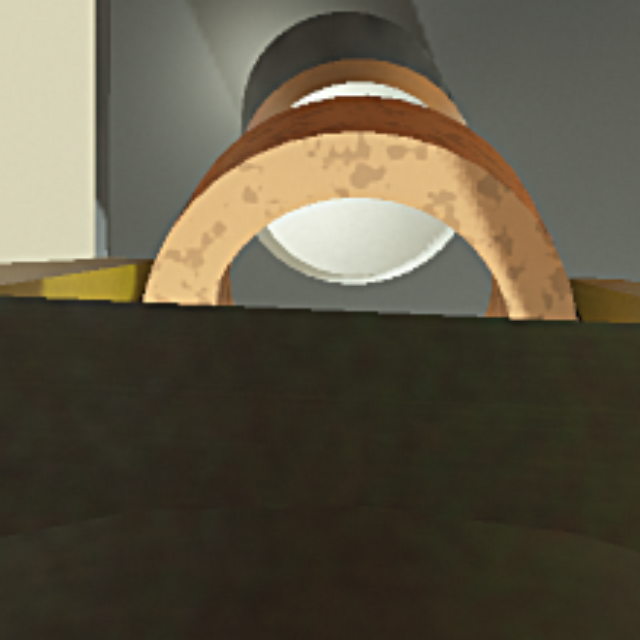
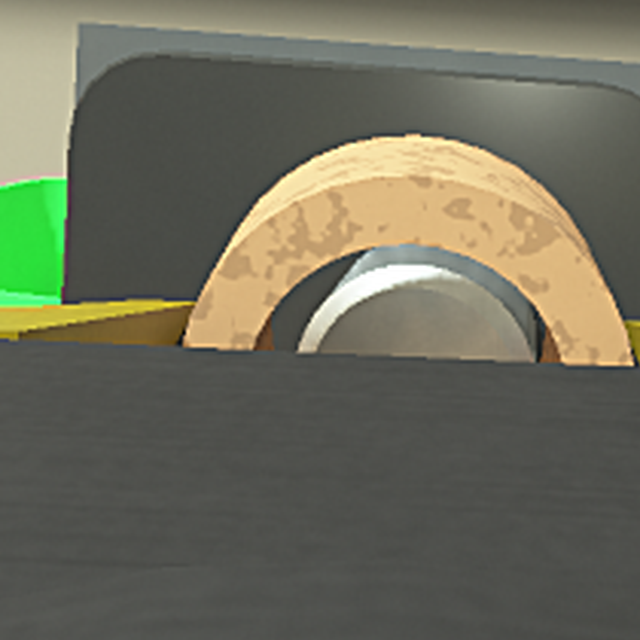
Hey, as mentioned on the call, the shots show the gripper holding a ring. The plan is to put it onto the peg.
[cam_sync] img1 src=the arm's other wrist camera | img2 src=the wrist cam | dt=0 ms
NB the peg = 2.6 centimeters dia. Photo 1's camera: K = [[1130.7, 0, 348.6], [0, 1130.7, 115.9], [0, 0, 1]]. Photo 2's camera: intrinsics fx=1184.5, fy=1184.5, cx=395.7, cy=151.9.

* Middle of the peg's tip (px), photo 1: [358, 181]
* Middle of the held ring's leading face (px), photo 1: [360, 278]
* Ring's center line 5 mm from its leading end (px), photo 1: [360, 295]
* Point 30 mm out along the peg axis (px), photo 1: [384, 314]
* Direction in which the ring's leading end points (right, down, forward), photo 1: [0.02, -0.20, 0.98]
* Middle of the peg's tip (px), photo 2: [412, 390]
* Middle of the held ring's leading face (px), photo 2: [408, 327]
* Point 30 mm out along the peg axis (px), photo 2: [375, 499]
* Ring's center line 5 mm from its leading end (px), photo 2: [407, 345]
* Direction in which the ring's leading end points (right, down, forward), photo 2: [0.02, -0.20, 0.98]
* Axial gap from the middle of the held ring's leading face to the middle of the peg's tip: 6 mm
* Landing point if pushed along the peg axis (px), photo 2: [414, 313]
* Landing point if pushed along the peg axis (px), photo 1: [356, 252]
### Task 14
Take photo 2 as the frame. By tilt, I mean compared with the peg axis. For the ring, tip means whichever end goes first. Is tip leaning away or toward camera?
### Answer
toward
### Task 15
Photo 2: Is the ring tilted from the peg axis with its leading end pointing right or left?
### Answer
Left
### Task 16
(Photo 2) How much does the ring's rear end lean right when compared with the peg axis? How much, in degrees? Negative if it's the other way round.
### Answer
+7
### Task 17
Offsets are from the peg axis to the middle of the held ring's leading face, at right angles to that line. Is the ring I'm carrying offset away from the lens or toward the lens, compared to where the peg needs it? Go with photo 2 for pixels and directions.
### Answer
It's offset toward the lens.
